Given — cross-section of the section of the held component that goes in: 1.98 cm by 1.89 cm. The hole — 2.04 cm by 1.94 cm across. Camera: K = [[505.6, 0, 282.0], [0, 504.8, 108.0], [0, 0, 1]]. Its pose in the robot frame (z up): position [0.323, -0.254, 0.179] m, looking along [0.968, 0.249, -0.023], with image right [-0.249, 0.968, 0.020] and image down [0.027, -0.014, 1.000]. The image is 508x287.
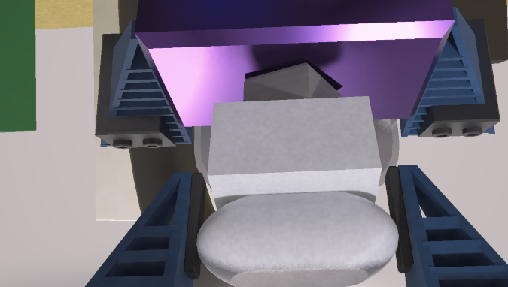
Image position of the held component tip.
(290, 97)
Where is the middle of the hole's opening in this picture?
(290, 88)
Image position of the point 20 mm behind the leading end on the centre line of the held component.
(294, 186)
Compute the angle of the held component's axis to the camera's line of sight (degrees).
48
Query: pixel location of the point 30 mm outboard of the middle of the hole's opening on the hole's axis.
(295, 236)
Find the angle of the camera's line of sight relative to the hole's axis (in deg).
60
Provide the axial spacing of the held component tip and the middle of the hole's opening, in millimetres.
4
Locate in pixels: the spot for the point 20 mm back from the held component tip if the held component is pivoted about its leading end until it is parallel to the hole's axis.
(294, 197)
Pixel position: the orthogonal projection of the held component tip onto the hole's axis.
(290, 105)
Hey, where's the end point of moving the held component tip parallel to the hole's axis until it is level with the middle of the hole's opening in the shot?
(289, 80)
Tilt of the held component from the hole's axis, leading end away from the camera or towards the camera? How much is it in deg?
12 degrees away
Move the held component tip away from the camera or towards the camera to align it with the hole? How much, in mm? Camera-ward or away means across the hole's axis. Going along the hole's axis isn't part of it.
3 mm away
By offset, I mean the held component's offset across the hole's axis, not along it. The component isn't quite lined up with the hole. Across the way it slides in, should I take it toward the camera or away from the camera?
away
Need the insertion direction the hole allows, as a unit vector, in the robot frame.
[0.44, 0.11, -0.89]
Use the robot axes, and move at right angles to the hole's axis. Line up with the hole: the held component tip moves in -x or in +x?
+x
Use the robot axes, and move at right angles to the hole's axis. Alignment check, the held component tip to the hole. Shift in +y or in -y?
+y
